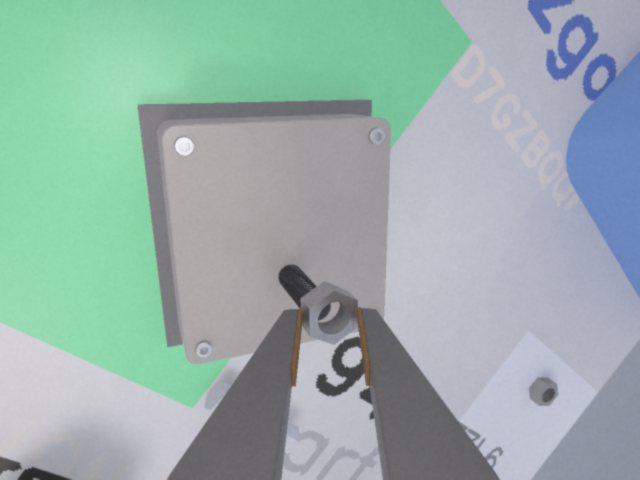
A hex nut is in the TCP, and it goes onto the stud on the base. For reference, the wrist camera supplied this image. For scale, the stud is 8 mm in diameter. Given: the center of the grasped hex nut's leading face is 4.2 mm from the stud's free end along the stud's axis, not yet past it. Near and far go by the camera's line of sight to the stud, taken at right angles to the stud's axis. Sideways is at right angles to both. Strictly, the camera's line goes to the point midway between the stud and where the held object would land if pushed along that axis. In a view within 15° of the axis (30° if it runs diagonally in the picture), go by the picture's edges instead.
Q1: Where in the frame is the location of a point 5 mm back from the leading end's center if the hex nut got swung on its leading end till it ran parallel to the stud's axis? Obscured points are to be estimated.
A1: (331, 315)
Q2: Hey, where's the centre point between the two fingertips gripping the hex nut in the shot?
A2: (329, 314)
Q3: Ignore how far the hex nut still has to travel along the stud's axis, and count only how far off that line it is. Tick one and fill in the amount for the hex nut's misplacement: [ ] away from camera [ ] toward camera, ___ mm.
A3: Toward camera, 1.8 mm
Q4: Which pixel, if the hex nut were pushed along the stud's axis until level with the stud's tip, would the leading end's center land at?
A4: (318, 300)
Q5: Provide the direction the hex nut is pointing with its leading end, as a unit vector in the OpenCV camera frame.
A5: [-0.36, -0.29, 0.89]
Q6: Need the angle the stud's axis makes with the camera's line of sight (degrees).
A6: 33
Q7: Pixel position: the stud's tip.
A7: (318, 308)
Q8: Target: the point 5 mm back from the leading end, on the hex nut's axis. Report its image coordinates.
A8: (331, 315)
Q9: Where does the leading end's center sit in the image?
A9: (324, 307)
